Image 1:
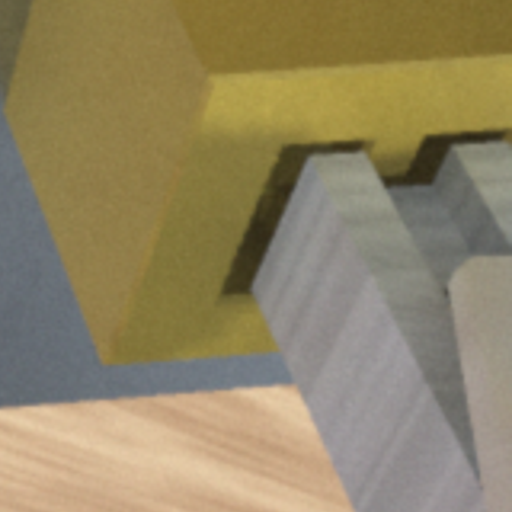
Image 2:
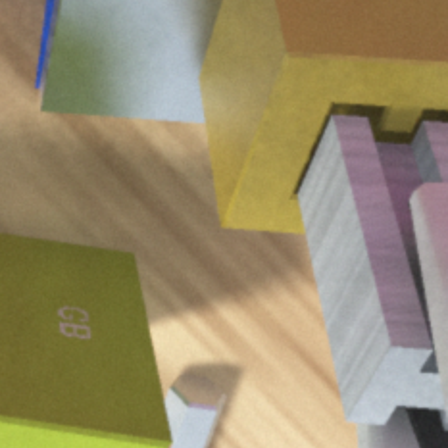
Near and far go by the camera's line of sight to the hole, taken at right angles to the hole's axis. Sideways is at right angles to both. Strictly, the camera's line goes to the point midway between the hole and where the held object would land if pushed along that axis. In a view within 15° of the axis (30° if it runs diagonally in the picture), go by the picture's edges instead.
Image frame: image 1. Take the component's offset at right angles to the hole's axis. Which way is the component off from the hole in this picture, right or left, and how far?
Right, 0.8 mm
